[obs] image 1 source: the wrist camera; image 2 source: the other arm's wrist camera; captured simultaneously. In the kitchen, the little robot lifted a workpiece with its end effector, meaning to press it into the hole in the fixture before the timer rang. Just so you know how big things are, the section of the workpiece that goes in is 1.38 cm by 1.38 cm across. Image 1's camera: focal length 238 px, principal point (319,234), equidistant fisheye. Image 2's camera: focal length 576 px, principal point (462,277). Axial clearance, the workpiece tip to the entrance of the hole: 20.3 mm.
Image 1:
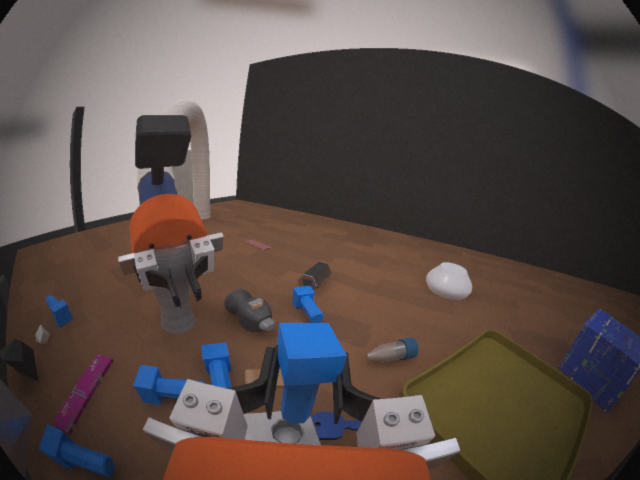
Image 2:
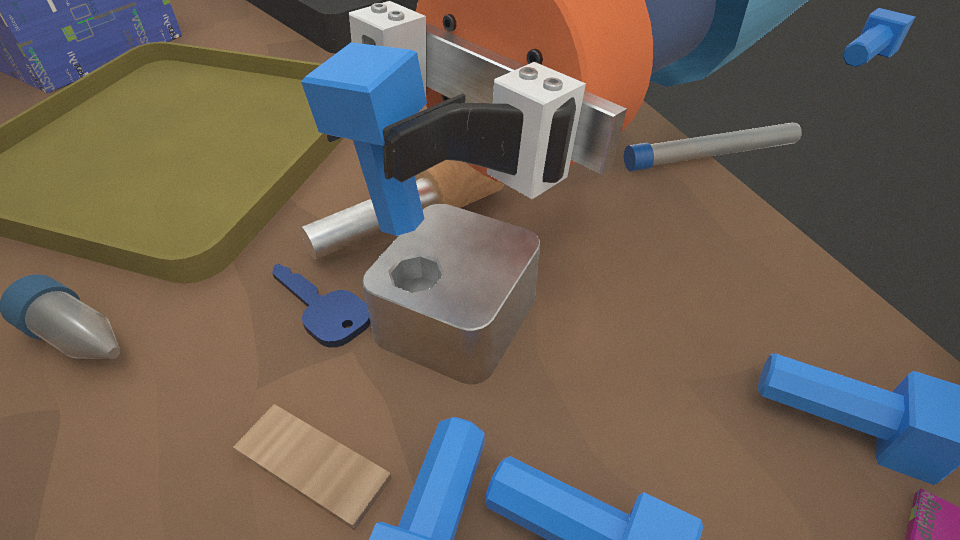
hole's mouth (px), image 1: (287,430)
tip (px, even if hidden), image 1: (295,413)
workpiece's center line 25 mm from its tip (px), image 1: (301,383)
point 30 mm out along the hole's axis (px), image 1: (288,404)
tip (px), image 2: (401,221)
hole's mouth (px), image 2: (416,272)
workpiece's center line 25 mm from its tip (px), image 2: (383,153)
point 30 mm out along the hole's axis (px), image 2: (407,199)
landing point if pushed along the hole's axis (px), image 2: (407,268)
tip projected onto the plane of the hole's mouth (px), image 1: (293,430)
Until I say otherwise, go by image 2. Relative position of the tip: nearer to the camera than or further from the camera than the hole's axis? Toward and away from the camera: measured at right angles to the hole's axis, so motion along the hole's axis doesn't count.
further
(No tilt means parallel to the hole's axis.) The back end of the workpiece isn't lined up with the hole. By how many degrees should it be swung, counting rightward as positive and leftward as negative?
+6.2°
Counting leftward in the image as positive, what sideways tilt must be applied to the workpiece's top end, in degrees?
-6.2°
